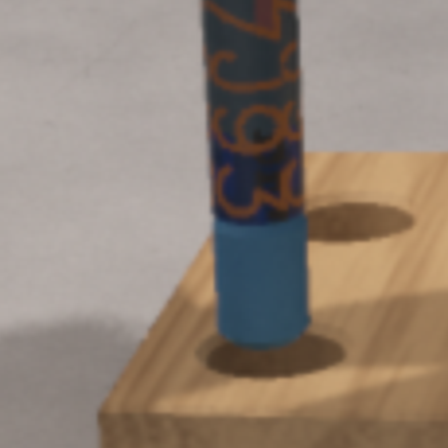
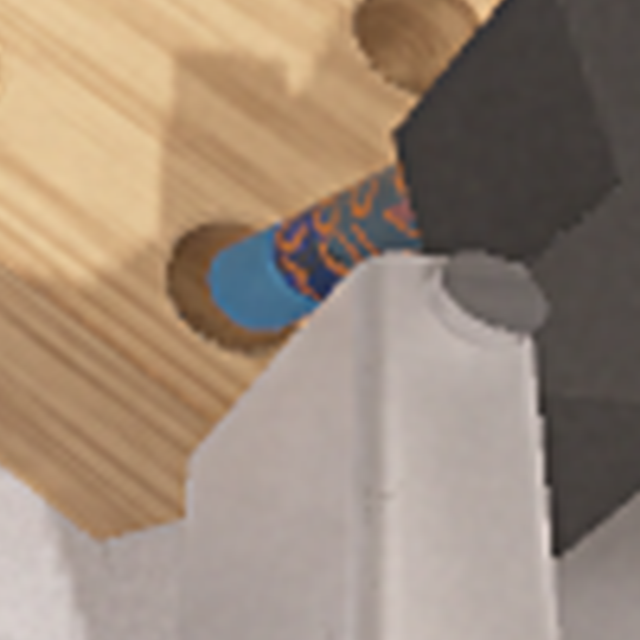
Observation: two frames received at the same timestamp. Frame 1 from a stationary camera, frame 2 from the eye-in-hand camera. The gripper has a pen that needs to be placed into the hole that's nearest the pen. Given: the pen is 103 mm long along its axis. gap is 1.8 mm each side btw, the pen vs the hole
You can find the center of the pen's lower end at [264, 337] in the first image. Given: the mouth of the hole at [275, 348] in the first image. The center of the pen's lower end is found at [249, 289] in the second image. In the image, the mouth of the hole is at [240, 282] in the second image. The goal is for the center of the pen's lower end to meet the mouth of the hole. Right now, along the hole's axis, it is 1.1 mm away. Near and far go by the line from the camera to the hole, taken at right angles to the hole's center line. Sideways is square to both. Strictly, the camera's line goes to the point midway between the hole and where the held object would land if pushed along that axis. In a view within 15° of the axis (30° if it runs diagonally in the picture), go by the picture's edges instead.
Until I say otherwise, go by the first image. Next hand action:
It's lined up and straight, so guide it straight in.
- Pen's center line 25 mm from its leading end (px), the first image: [249, 19]
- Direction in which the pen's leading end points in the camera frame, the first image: [0.08, 0.84, 0.54]
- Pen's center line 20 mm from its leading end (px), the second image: [396, 222]
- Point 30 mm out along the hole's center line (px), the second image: [473, 174]
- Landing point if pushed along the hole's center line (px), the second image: [241, 293]
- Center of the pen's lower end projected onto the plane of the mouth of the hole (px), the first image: [265, 351]
